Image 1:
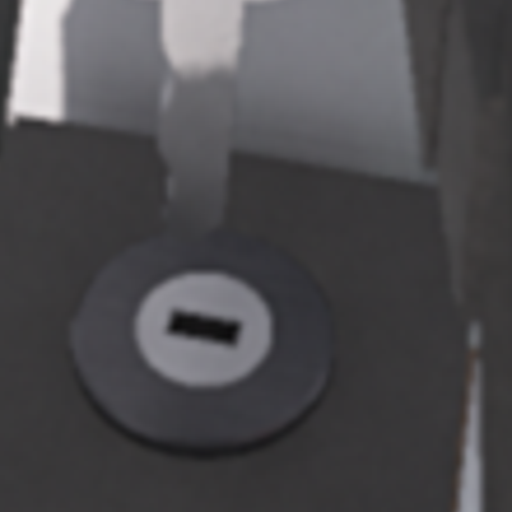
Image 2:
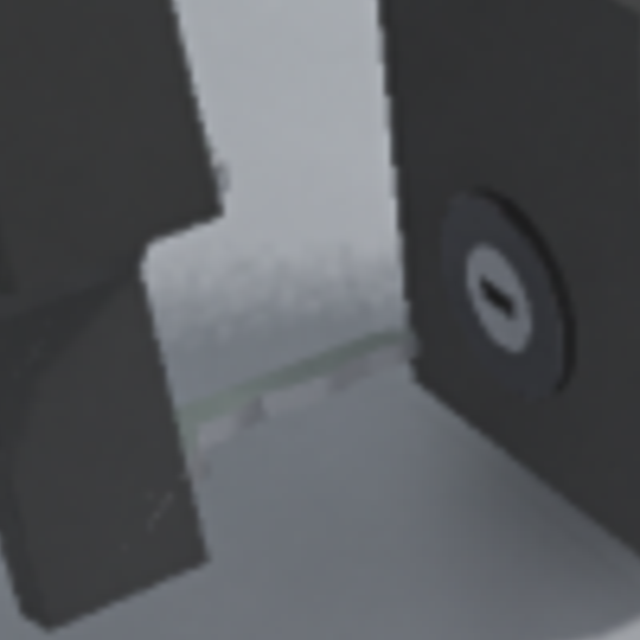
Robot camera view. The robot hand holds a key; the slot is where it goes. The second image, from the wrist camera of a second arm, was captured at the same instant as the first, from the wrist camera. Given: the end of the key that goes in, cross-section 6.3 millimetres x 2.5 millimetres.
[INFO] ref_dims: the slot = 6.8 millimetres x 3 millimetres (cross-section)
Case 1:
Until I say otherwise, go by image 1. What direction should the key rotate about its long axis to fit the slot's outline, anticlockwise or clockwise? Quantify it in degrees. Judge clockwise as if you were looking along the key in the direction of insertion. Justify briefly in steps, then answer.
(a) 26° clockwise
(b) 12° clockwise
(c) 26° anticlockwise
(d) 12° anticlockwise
Across its tip, its midline runs from (174, 231) to (195, 232)
Matched to the slot, that would run from (174, 229) to (195, 233)
So it's rolled about 12° anticlockwise
Answer: b
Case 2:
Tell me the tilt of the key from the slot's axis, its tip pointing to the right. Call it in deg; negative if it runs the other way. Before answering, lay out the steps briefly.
Tip at (185, 231)
20 mm back along its center line: (197, 62)
If it were straight, that would be at (188, 62)
The difference has a component of 9.3 px to the right
At about 12.08 px/mm, that's 9.3 / 12.08 = 0.8 mm
Its back end leans asin(0.8 / 20) = 2° that way, so its tip points to the left
Answer: -2
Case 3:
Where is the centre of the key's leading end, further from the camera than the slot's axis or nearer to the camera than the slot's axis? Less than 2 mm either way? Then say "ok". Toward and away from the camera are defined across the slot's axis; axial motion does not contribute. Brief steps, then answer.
Image 1: tip at (185, 231), slot at (204, 328)
Image 2: tip at (413, 340), slot at (498, 298)
Let g be the gap along the axis, d the offset away from image 1's camera, and s the offset to the right in image 1
s ≈ -1.9 mm
In image 1 it looks 7.9 mm out along the axis: 0.63 g + 0.78 d + 0.01 s = 7.9
In image 2 it looks 0.8 mm across the axis (down is positive): 0.91 d - 0.42 s = 0.8
Solving: g = 12.6 mm, d = 0.0 mm
Answer: ok
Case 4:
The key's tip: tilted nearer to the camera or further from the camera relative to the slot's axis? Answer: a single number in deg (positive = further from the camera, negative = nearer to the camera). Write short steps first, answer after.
If it were straight, the key would be seen about 42° from end-on
It's seen about 42° from end-on
Its back end leans 42 - 42 = 0°
Answer: 0
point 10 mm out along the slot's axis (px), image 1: (206, 252)
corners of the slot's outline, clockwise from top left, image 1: (171, 308), (243, 321), (237, 348), (164, 334)
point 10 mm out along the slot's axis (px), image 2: (424, 328)
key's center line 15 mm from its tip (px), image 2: (294, 387)
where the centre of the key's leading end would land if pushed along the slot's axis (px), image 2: (508, 302)
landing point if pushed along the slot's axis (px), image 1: (183, 327)
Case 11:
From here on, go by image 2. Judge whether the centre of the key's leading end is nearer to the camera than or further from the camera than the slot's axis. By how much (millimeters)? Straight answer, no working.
nearer, 1.7 mm
